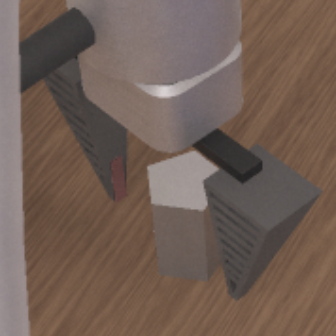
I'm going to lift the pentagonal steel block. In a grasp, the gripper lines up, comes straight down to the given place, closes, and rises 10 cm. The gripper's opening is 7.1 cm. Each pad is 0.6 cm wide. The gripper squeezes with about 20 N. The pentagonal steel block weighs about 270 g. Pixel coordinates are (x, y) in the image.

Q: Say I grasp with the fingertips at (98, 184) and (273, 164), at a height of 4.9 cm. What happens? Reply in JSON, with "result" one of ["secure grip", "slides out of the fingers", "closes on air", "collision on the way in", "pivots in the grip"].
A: {"result": "closes on air"}
